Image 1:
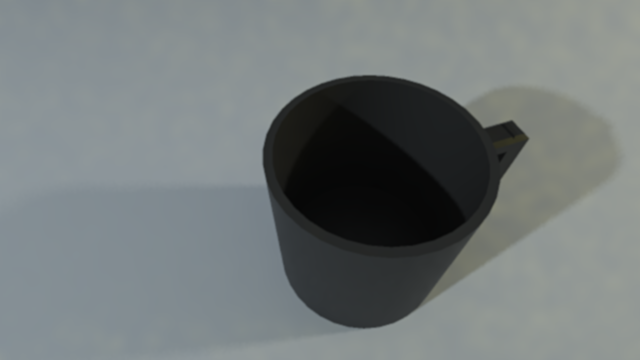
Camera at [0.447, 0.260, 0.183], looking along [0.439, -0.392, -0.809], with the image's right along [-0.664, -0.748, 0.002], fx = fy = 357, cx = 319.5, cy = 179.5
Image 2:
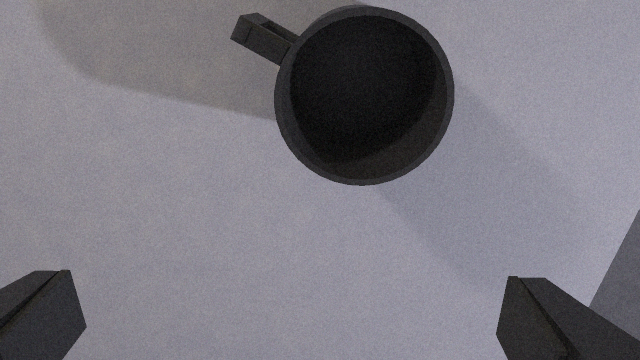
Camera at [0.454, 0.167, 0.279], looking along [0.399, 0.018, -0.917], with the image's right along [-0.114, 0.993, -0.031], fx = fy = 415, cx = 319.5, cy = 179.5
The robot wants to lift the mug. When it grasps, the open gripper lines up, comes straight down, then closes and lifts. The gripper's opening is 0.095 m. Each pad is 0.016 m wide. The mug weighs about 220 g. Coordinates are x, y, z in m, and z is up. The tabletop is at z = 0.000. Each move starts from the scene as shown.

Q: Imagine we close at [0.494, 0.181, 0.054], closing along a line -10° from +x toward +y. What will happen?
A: It's held firmly, and lifts cleanly.

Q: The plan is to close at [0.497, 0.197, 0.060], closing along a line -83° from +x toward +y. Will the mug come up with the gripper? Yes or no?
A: No

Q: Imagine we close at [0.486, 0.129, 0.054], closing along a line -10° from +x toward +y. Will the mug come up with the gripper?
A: Yes.

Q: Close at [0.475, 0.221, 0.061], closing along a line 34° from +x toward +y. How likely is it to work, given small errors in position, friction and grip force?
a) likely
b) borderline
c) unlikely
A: c

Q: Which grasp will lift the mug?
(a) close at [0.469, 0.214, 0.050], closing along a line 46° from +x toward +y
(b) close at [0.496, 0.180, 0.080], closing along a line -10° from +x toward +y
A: (b)

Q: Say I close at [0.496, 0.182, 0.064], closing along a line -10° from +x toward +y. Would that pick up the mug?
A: Yes

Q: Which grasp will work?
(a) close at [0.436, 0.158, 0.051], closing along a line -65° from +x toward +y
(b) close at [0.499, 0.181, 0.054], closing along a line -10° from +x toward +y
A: (b)

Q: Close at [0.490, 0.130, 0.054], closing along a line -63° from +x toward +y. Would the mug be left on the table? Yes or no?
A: Yes

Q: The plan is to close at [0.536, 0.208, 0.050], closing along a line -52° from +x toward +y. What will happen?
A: It slips out as the fingers close.

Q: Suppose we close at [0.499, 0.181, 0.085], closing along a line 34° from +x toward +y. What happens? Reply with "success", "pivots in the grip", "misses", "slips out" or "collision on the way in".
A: misses

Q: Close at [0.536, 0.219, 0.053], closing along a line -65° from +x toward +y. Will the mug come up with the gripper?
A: No
